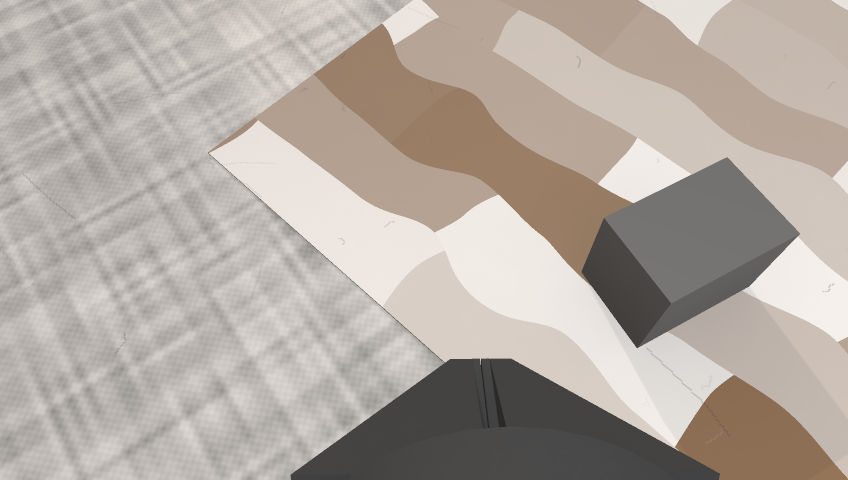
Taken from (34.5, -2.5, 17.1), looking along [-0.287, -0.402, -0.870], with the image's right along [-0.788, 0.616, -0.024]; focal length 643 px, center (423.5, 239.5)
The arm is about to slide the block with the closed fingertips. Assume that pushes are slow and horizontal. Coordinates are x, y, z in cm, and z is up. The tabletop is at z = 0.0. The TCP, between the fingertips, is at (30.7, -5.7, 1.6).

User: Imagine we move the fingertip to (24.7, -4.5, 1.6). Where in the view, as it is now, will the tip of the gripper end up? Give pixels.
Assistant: (679, 275)

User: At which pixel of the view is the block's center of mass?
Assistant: (681, 254)

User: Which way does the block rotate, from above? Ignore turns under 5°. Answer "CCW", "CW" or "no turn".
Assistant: CCW
